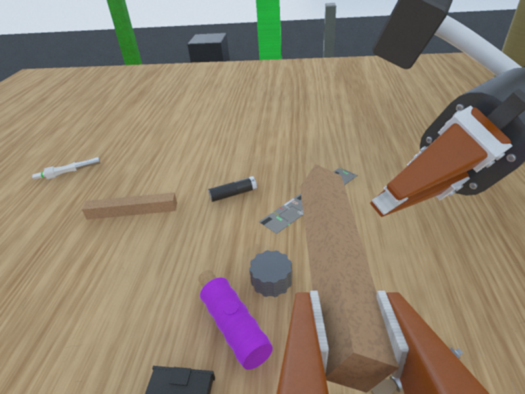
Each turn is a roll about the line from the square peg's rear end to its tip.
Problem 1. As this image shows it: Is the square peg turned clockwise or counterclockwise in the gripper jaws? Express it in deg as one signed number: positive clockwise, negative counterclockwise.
+27
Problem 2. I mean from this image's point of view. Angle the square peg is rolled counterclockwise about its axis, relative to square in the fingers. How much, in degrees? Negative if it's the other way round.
-27
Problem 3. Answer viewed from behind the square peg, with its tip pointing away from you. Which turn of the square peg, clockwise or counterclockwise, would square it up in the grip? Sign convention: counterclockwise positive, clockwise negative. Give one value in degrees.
+27
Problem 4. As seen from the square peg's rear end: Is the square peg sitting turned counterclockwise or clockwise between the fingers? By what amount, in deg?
27 deg clockwise
